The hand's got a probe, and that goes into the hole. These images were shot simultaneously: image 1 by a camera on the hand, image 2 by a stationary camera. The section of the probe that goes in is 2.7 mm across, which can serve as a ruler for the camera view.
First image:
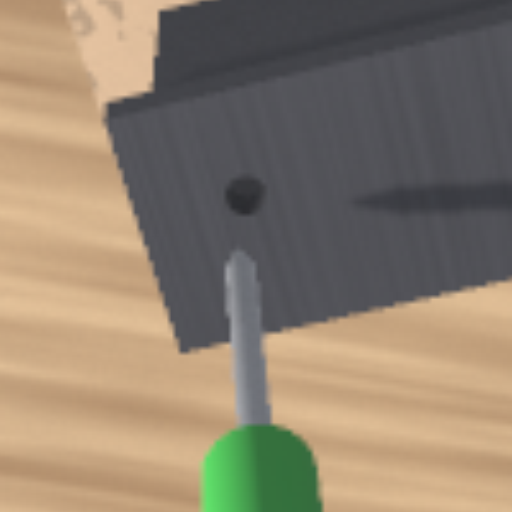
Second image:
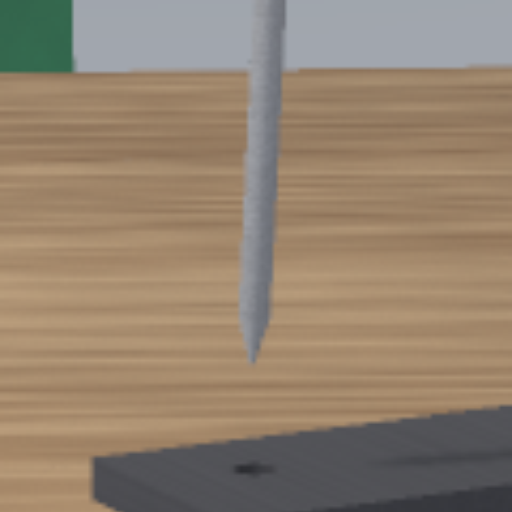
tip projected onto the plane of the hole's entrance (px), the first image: [240, 201]
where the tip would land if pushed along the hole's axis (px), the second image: [250, 471]
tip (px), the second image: [252, 364]
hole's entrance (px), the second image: [254, 469]
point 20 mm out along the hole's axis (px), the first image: [242, 306]
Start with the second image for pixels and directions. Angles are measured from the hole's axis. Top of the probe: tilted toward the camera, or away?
Away
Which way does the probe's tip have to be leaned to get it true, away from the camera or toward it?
Away
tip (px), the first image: [239, 251]
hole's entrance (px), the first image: [246, 195]
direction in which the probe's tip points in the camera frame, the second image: [-0.03, 0.97, 0.26]
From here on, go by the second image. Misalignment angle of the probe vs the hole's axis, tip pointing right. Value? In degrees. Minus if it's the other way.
-2
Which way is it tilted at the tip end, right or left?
left
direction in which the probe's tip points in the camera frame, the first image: [-0.06, -0.62, 0.78]
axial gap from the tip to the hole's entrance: 9.3 mm
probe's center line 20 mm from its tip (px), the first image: [248, 354]
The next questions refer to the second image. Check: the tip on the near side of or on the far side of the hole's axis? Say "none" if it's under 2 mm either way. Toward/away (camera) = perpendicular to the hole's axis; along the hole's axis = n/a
none
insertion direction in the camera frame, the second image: [0.01, 0.94, 0.33]
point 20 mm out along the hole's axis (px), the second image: [257, 237]
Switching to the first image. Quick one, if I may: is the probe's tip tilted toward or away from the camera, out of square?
Away
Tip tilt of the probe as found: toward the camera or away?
As found, the tip is tilted 4° away from the camera.
